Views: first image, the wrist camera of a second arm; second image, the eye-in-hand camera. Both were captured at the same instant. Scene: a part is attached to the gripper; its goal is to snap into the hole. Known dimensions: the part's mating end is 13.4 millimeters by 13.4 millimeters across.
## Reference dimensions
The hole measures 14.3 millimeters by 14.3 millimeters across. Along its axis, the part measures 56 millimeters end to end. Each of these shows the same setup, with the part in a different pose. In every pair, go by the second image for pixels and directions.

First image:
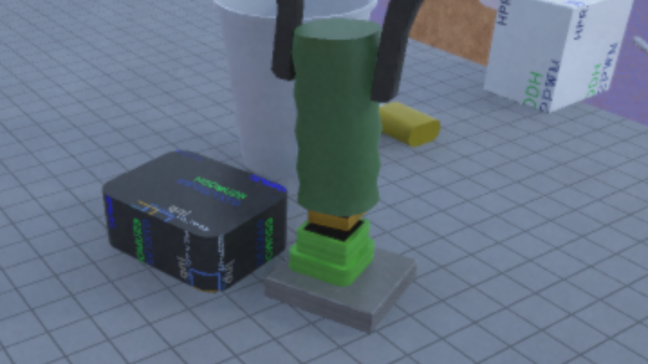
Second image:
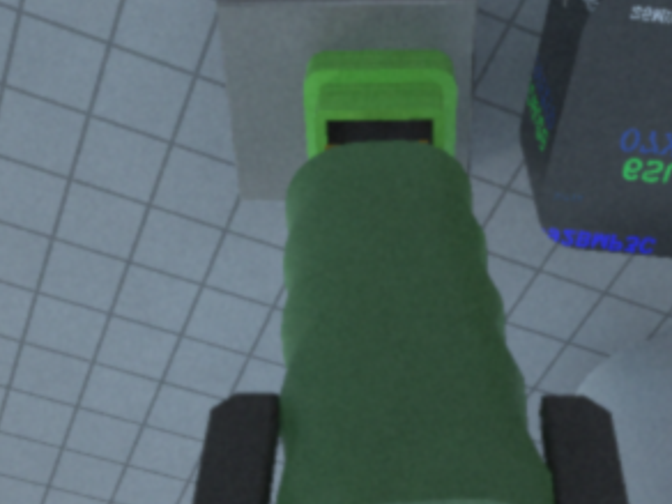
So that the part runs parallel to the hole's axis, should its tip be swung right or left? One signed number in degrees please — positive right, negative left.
4
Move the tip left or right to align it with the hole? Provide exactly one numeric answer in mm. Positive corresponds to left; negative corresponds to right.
-1

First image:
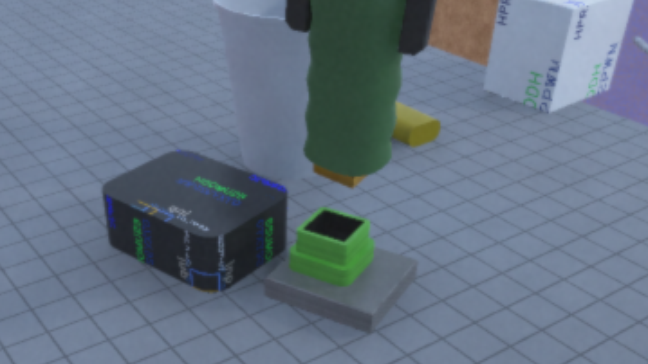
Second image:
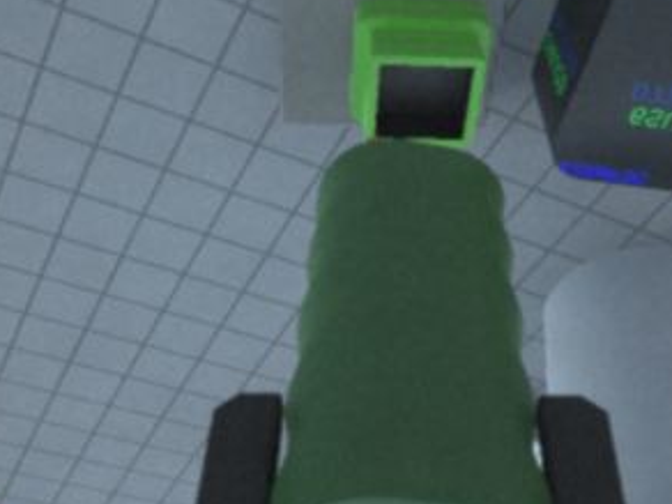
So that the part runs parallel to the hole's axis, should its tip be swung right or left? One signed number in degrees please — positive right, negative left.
-3
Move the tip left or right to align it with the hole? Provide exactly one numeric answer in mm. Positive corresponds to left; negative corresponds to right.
-3

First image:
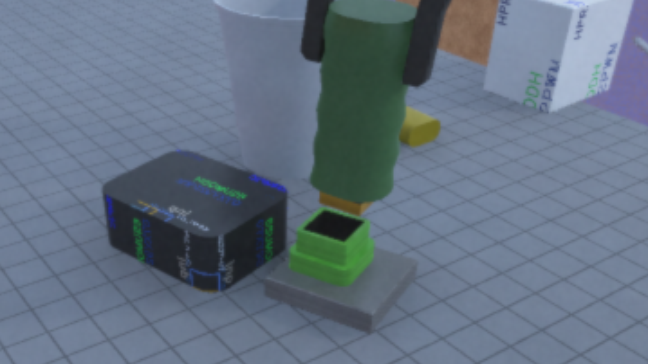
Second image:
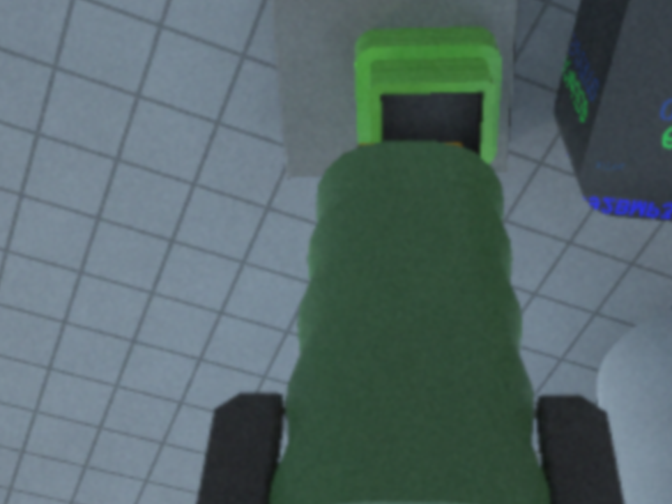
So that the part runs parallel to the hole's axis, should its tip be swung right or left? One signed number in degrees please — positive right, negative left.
-3
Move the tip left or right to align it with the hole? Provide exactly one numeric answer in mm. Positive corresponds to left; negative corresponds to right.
-4

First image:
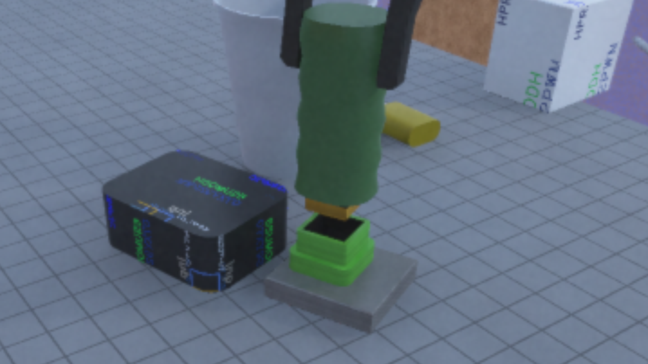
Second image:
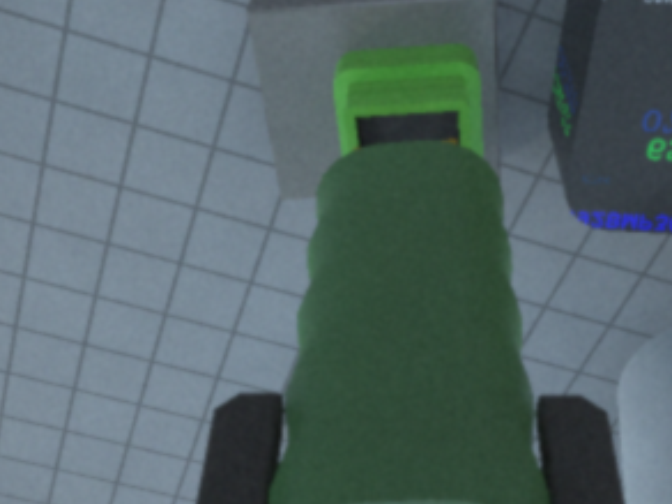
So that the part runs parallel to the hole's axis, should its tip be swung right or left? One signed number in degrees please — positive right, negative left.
0
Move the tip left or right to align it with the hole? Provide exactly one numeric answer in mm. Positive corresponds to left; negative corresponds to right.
0

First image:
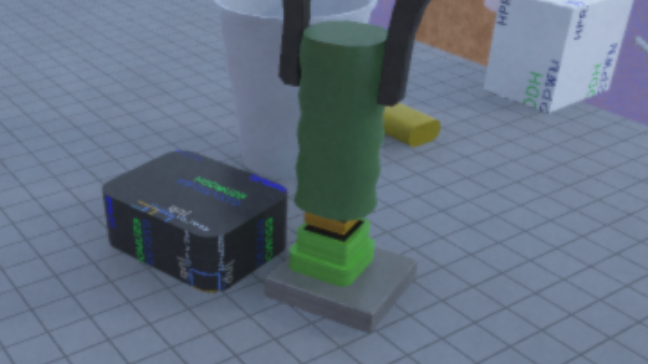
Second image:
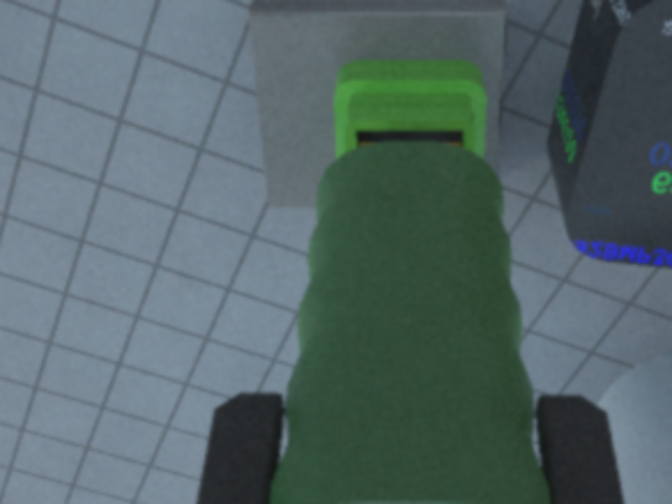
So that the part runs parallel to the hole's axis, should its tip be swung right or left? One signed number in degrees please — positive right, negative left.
0
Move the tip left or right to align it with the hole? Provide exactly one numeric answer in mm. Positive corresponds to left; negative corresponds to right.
0
